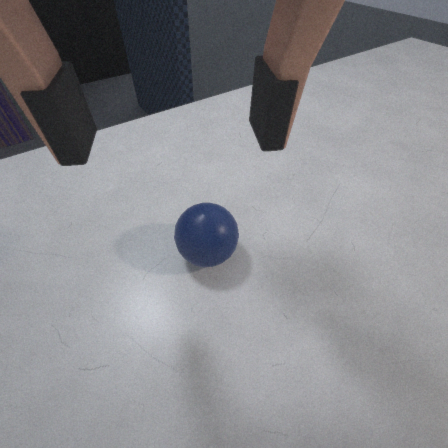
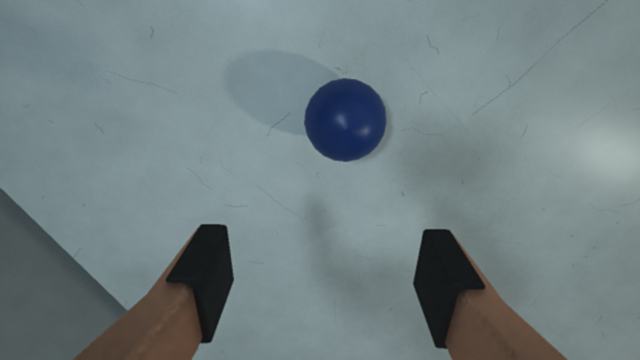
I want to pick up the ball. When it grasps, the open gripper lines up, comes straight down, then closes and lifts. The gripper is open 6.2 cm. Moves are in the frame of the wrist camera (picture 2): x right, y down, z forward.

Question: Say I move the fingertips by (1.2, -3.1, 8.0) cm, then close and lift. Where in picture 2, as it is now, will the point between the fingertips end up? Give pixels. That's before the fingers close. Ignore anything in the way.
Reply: (342, 169)

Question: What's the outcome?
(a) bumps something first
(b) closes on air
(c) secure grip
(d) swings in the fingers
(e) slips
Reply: e

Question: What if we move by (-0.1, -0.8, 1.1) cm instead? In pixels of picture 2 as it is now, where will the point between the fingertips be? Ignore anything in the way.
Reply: (320, 226)

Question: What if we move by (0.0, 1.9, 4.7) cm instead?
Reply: (322, 271)

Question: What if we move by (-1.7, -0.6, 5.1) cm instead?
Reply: (289, 219)

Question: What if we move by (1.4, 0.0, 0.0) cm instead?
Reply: (367, 255)

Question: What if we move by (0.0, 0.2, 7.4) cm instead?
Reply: (322, 228)

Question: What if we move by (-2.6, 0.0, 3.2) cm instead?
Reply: (264, 237)

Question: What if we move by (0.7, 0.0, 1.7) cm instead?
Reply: (340, 244)
